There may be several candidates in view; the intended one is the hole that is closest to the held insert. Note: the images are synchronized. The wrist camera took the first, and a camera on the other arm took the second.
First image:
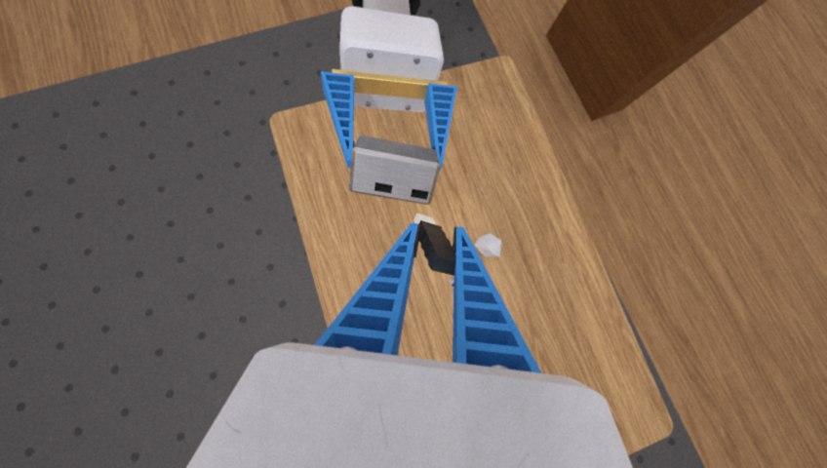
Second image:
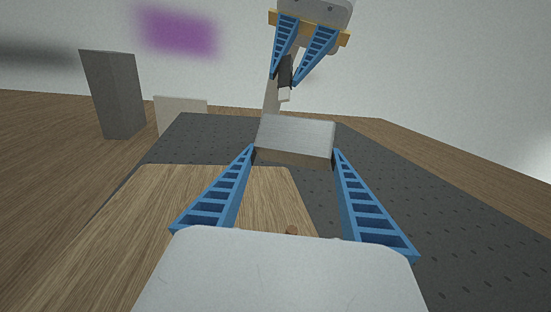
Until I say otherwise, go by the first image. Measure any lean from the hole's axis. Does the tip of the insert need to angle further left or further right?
Further right
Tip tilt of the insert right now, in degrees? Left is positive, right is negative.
+10°
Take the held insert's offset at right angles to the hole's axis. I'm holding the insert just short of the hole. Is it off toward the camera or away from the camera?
It's off away from the camera.
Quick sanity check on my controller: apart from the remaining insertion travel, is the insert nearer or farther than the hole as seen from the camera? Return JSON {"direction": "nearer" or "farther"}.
{"direction": "farther"}
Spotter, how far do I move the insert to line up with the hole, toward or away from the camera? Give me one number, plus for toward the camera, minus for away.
+2.1 mm
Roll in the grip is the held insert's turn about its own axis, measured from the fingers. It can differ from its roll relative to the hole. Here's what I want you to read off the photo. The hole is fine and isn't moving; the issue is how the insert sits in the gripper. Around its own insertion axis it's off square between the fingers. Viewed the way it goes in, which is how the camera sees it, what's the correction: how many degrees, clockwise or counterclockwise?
22 degrees counterclockwise
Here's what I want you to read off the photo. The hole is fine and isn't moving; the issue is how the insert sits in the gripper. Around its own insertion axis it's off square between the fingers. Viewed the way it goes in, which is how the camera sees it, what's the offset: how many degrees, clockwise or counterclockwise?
22 degrees clockwise
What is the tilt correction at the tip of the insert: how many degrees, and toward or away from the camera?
3° toward the camera
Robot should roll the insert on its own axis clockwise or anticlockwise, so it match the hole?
anticlockwise
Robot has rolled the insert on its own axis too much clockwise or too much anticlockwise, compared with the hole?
clockwise
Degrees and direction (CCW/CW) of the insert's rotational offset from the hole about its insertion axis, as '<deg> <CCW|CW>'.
12 CW
